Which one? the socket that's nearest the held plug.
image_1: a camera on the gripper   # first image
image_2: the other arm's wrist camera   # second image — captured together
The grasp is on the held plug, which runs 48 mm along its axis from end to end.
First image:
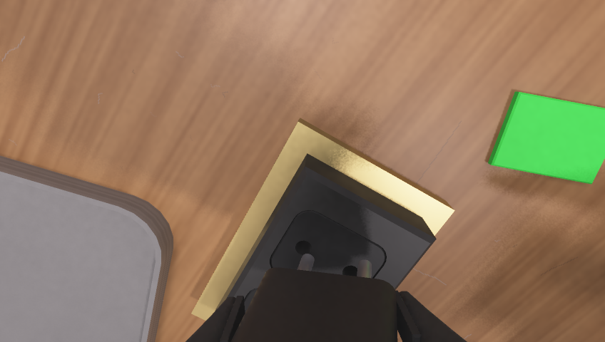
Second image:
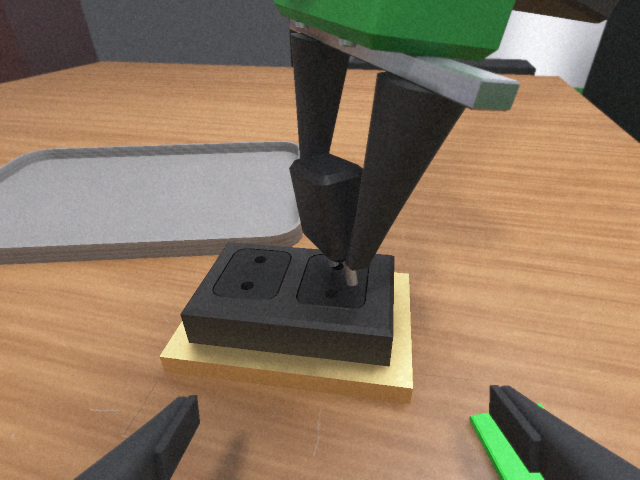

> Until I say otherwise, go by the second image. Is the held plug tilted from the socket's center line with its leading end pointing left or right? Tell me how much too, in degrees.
right, 9°

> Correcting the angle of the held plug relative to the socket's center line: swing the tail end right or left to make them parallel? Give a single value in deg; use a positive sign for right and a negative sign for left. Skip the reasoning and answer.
9

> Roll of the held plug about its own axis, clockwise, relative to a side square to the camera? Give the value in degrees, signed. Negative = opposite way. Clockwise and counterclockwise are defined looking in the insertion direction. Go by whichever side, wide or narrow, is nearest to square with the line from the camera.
-20

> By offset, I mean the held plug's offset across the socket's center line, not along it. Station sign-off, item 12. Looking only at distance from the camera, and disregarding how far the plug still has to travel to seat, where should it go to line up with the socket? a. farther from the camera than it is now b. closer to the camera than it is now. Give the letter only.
a

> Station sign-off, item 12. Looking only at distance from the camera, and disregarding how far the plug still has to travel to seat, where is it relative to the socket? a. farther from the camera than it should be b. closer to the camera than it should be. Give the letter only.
b

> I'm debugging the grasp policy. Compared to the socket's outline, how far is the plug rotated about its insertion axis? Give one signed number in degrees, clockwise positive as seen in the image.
-32°

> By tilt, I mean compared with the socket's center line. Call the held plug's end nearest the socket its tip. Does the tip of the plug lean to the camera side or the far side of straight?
It leans to the camera side, by 7°.

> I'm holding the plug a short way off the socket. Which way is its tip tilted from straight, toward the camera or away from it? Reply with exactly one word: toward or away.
toward
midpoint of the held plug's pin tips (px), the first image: [336, 261]
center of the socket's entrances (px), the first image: [327, 260]
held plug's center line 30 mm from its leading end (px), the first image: [319, 337]
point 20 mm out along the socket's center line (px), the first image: [328, 299]
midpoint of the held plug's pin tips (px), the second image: [342, 274]
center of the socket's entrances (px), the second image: [334, 279]
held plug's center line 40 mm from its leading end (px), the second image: [327, 184]
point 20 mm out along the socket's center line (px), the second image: [334, 240]
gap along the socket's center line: 4.2 mm
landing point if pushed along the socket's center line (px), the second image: [342, 281]
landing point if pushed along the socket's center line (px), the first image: [335, 254]
